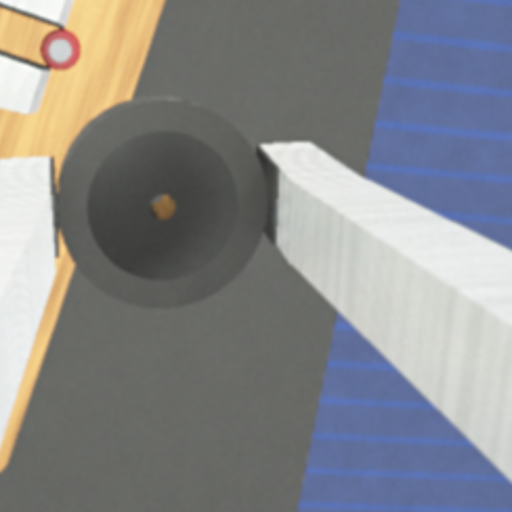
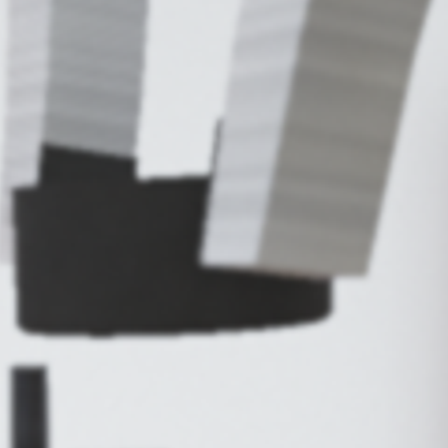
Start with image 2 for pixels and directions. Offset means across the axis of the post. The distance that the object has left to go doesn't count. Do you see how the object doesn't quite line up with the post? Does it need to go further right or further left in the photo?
It needs to go further left.

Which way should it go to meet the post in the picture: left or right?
Left

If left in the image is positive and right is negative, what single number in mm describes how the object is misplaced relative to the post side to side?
-15.3 mm

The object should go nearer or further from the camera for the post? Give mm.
Nearer, 27.9 mm.
